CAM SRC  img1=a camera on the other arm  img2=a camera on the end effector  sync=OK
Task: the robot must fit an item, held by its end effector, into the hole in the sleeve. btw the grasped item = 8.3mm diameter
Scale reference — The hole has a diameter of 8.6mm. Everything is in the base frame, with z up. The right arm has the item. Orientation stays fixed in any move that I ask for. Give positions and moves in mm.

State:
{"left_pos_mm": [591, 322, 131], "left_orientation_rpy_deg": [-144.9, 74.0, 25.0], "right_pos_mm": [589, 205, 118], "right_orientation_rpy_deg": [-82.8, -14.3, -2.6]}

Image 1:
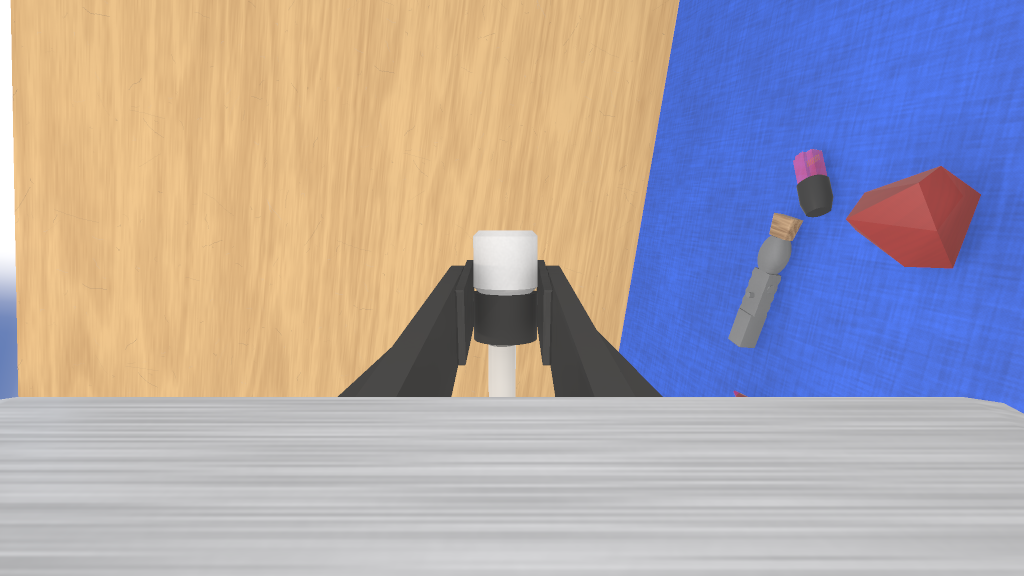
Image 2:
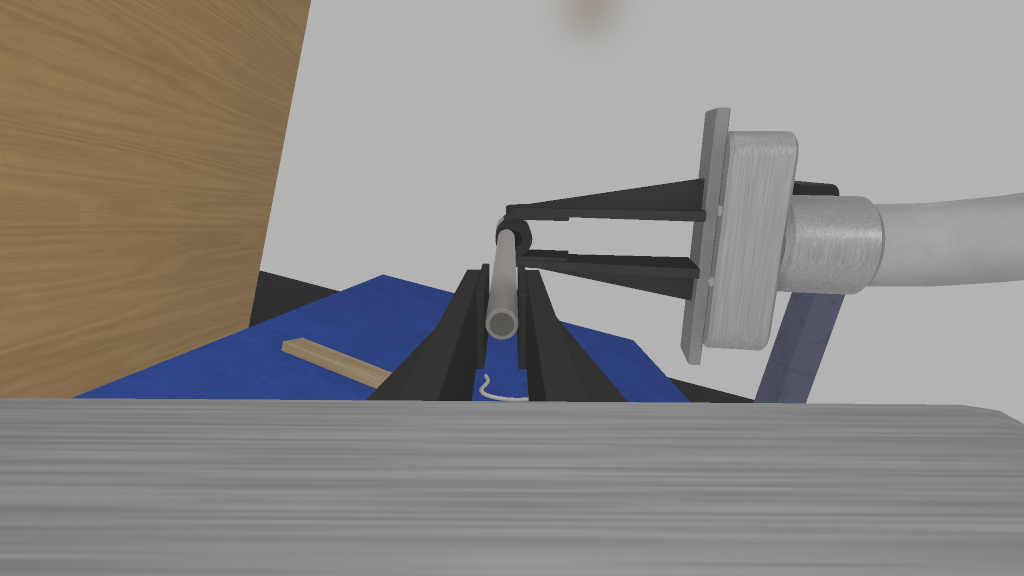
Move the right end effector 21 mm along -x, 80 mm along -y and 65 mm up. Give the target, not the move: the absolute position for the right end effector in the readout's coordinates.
[568, 125, 183]
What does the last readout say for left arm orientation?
[-144.9, 74.0, 25.0]
